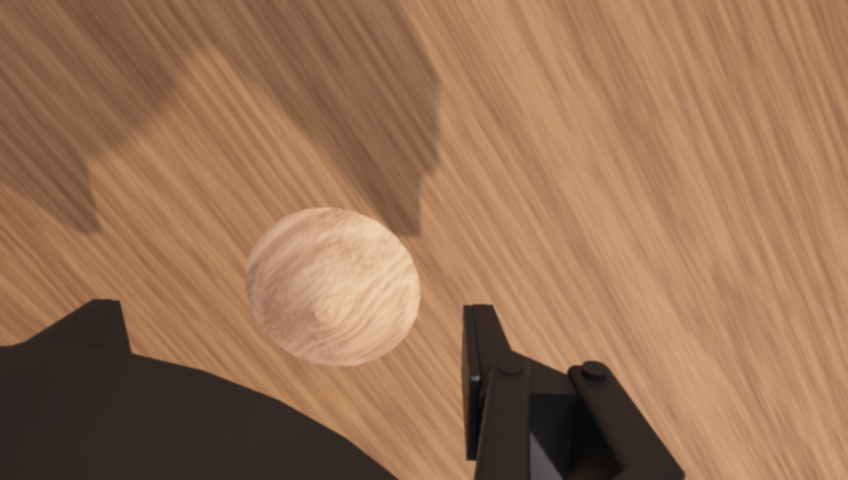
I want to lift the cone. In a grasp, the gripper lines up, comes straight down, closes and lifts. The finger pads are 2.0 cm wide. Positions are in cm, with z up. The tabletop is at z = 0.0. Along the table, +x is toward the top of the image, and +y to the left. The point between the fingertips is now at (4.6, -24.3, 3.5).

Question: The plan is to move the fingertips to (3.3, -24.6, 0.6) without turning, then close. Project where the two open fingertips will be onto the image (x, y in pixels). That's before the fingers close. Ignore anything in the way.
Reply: (199, 323) and (468, 327)

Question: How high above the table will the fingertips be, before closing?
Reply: 0.6 cm

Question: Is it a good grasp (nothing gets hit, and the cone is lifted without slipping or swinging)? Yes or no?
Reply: No
